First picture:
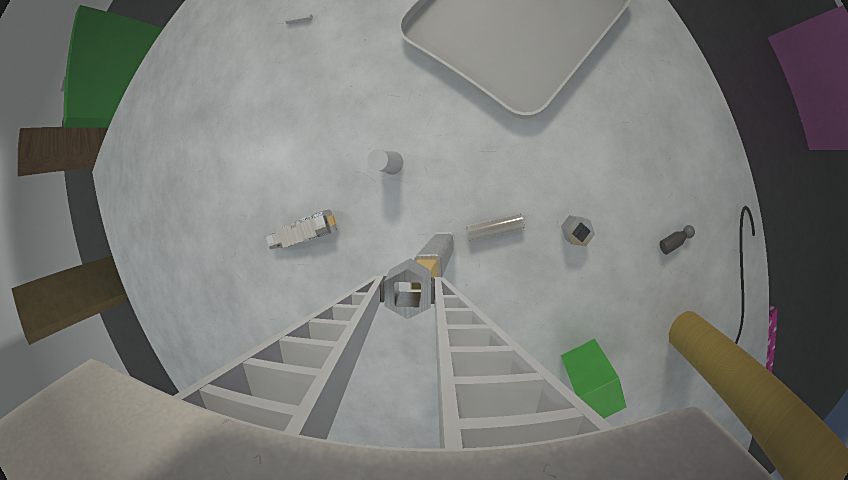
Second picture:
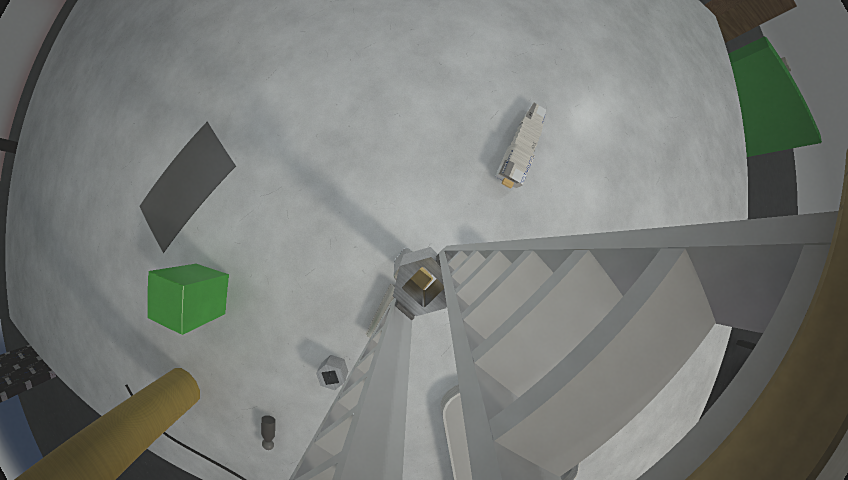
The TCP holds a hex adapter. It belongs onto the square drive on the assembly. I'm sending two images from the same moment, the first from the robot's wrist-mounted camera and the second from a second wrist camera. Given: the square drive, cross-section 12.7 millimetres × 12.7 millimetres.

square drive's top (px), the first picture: (420,280)
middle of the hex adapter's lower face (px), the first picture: (410,280)
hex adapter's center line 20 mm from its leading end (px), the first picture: (407,292)
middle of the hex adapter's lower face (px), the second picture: (423,272)
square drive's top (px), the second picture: (416,280)
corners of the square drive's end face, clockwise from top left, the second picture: (414,265), (431,278), (417,295), (400,282)
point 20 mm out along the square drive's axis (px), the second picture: (419,287)
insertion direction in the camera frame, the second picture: [-0.10, -0.03, 0.99]
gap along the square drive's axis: 2.2 mm
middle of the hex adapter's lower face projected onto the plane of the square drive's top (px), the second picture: (423,272)
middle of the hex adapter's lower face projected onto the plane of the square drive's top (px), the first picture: (411,279)
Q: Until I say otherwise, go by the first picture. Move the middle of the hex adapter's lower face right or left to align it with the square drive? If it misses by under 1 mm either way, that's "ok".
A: right
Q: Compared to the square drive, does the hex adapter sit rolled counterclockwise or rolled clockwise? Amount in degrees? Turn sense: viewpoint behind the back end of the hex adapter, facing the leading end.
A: clockwise, 4°
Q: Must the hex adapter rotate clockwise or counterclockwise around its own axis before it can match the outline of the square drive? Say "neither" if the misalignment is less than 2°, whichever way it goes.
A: counterclockwise
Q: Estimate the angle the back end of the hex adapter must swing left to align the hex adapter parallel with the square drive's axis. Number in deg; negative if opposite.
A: 10
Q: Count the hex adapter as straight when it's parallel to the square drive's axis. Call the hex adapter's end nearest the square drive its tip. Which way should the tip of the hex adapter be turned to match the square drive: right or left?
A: Right
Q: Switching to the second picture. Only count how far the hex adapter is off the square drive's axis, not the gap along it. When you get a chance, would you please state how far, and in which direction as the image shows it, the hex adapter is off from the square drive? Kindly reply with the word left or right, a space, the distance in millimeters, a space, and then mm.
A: right 3.6 mm
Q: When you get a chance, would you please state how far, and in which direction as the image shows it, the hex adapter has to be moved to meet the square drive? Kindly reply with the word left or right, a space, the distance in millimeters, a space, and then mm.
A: left 3.6 mm
